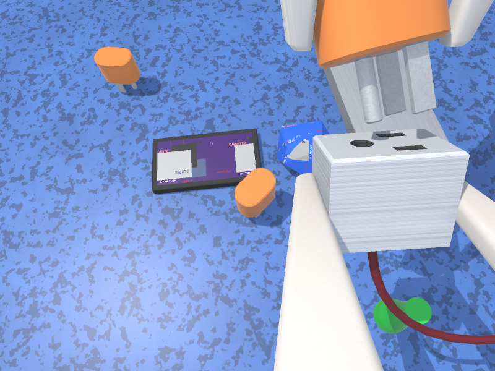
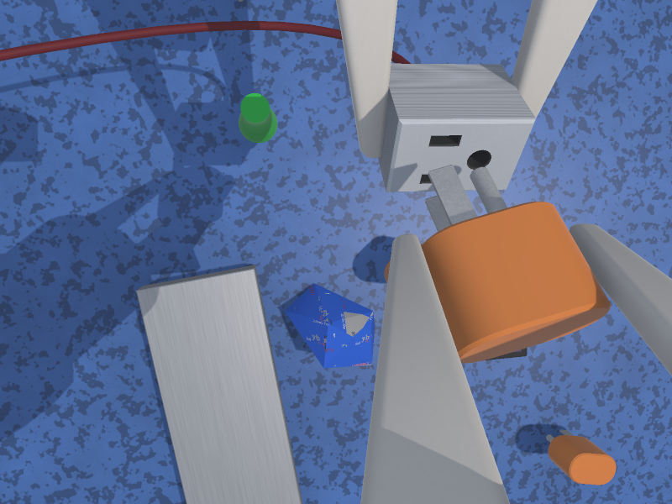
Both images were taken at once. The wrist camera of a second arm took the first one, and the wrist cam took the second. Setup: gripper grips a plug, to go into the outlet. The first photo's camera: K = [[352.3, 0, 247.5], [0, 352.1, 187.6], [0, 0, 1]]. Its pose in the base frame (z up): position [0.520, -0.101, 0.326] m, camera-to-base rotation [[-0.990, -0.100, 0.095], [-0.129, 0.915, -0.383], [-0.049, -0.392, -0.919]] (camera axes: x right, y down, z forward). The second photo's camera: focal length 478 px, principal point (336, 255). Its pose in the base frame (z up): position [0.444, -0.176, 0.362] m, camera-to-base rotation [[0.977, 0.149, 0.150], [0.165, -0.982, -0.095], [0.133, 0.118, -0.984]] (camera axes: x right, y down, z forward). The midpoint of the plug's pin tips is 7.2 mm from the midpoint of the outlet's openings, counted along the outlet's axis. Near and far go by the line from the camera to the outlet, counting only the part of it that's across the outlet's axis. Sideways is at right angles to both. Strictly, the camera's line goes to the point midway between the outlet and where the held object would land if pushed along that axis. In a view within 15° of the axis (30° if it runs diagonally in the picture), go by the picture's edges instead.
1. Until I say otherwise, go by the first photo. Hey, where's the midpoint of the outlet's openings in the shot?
(382, 142)
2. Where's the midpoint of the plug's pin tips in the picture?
(393, 117)
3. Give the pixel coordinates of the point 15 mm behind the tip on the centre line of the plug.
(384, 62)
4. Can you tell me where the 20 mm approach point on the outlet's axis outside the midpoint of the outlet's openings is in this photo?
(390, 69)
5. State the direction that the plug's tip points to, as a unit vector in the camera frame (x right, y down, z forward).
[0.24, 0.95, 0.21]
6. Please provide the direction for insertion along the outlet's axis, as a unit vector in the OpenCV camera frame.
[0.05, 0.91, 0.42]
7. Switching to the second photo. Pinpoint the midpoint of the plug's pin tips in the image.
(456, 177)
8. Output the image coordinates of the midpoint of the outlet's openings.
(458, 160)
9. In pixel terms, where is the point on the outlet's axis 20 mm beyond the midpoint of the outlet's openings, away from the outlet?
(479, 211)
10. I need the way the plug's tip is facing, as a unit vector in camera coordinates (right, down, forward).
[-0.26, -0.85, 0.45]
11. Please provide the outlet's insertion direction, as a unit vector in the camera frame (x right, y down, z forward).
[-0.09, -0.75, 0.65]
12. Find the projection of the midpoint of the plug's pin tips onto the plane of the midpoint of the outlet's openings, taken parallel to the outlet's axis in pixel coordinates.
(449, 160)
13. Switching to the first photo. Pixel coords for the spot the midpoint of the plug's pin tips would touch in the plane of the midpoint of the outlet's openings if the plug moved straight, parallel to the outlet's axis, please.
(390, 141)
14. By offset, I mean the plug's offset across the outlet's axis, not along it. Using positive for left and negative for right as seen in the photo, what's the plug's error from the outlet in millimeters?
-2.1 mm
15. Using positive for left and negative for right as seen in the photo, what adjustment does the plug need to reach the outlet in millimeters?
+2.1 mm
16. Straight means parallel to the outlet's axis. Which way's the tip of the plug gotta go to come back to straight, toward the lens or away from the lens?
Away
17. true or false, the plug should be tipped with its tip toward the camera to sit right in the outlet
false
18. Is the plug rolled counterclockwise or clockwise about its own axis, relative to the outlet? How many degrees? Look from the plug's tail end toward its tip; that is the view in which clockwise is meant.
11.8 deg counterclockwise
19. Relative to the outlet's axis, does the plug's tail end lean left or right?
left
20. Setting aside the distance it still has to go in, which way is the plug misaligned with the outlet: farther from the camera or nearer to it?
Farther
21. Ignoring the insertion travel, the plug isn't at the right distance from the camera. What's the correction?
Bring it closer to the camera.
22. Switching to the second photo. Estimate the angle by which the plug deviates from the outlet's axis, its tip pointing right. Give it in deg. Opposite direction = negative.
-3.3
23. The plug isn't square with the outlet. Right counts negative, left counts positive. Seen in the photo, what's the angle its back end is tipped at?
-3.3°
